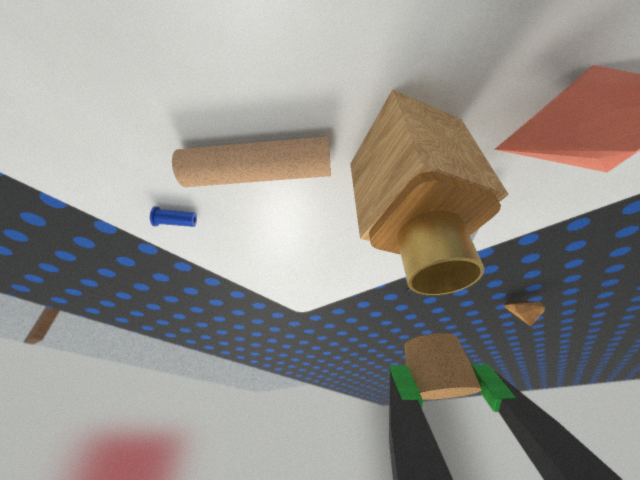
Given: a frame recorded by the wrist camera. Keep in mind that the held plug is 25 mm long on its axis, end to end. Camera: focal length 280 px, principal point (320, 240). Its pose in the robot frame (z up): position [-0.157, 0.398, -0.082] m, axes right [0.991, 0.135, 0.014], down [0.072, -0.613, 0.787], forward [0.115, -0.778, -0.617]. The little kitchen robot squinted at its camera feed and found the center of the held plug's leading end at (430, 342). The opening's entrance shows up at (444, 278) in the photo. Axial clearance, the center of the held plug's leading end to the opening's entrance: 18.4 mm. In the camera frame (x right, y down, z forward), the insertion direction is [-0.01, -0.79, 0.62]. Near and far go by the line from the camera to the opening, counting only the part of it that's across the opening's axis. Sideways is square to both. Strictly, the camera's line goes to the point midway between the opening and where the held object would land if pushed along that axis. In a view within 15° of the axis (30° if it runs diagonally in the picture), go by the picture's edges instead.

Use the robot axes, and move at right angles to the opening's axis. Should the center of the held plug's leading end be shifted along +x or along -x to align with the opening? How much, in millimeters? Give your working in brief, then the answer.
Move right ≈ 15.1 mm, along [0.85, 0.53, 0.00]
Move to the far side ≈ -31.8 mm, along [0.53, -0.85, 0.00]
x: 15.1 × 0.85 + -31.8 × 0.53 = -4.0 mm
Answer: 4.0 mm -x
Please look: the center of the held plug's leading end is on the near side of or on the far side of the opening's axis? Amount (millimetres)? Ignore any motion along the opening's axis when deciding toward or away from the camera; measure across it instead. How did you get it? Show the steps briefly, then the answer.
Leading end at (430, 342), opening at (444, 278)
Gap along the axis ≈ 18.4 mm
Pushed straight in, it lands at (422, 309)
Its miss has a component of 26.0 px to the far side
Scale that way ≈ 0.82 px/mm
Offset = 26.0 / 0.82 = 31.7 mm
Answer: 31.7 mm to the far side
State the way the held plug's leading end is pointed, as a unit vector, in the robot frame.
[-0.04, 0.00, -1.00]
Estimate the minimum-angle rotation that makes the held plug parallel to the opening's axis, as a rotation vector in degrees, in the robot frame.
[0, -2, 0]
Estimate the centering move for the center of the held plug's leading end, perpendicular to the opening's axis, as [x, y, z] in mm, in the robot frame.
[-4.0, 35.0, 0.0]
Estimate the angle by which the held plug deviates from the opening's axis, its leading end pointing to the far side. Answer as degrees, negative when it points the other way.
-1
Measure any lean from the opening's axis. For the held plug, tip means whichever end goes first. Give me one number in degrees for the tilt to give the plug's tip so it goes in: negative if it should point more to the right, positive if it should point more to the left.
-2°
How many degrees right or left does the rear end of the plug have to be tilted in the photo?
2° left.
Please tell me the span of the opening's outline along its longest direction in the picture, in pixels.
70
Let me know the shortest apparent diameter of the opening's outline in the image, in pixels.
31
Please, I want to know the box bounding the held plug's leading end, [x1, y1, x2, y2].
[404, 333, 456, 349]
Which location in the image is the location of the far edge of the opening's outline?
(447, 292)
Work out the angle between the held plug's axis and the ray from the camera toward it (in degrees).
75
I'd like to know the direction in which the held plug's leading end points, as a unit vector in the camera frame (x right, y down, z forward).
[-0.05, -0.79, 0.61]
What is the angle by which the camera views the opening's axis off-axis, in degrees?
63
